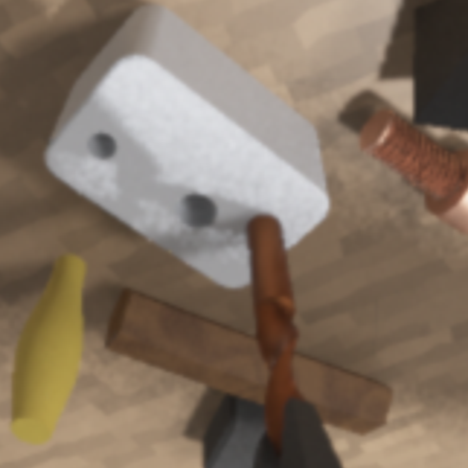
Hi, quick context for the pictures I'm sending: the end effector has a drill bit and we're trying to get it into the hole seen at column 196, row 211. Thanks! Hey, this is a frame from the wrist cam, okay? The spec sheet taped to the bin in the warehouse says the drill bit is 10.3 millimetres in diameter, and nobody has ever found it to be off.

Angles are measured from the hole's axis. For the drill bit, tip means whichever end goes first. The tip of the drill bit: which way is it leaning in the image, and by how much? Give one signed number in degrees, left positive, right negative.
2°

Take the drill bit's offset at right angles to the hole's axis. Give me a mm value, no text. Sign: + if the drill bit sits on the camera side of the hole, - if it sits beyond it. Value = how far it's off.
-4.5

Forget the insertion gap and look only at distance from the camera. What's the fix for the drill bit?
Move it toward the camera.

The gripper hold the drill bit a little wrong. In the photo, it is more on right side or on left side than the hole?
Right side

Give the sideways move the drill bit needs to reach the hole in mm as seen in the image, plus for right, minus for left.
-19.2 mm

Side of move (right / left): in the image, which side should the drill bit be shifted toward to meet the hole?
Left

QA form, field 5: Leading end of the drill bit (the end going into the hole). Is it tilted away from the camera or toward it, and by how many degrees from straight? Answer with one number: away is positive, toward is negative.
2°

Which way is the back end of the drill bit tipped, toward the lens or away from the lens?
Toward the lens

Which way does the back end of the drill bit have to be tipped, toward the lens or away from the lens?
Away from the lens
